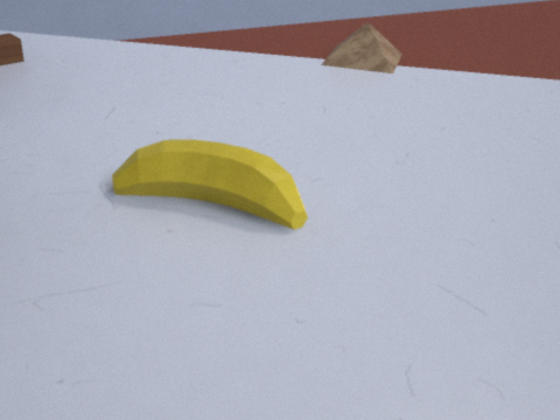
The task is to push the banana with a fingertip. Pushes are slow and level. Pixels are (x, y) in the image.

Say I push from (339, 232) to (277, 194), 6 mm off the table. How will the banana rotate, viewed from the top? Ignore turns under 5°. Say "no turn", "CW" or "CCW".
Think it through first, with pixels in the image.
In the image, it goes mostly left.
The center of mass is at (211, 176). Projected to the push's height, it's at (211, 186).
The push's line passes above the center of mass.
Pushing left, above the center of mass, turns it counterclockwise.
Answer: CCW
